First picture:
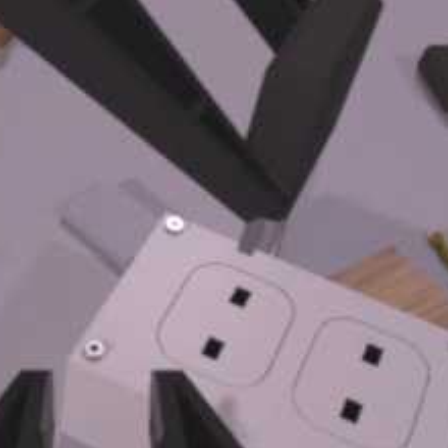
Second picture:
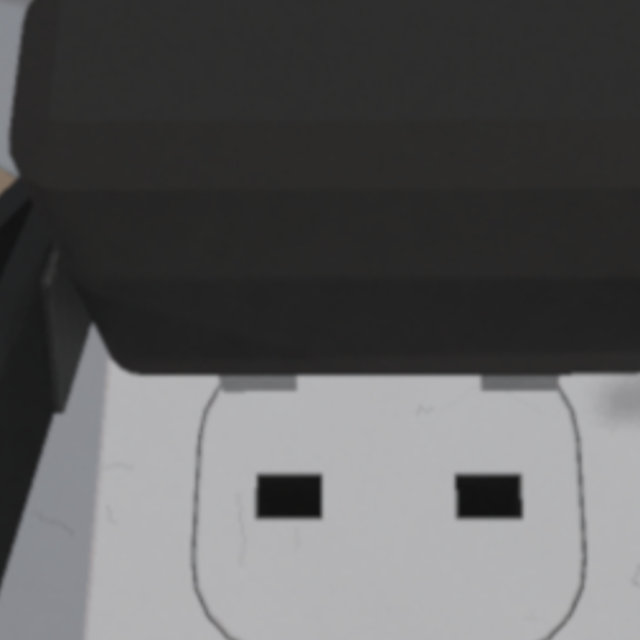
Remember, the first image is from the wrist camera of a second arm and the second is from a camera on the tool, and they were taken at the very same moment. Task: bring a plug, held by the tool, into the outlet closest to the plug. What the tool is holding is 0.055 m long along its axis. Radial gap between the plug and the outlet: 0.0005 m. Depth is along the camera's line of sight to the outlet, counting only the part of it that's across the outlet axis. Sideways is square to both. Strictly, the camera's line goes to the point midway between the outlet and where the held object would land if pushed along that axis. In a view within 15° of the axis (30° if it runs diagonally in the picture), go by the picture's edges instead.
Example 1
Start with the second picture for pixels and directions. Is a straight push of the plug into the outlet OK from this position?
Yes. It's lined up and straight, so guide it straight in.
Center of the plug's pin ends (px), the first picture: (263, 219)
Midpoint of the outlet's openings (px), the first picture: (227, 322)
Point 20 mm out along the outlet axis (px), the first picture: (242, 278)
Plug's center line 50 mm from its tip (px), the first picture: (324, 44)
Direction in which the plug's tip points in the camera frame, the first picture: [-0.09, 0.58, 0.81]
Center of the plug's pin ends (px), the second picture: (389, 370)
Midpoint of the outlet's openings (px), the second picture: (388, 496)
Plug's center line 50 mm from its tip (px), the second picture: (383, 93)
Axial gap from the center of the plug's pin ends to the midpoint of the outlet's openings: 4.31 cm
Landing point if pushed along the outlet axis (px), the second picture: (388, 496)
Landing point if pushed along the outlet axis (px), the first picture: (227, 322)
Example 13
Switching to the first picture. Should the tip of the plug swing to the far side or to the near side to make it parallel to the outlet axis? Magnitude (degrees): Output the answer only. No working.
0°
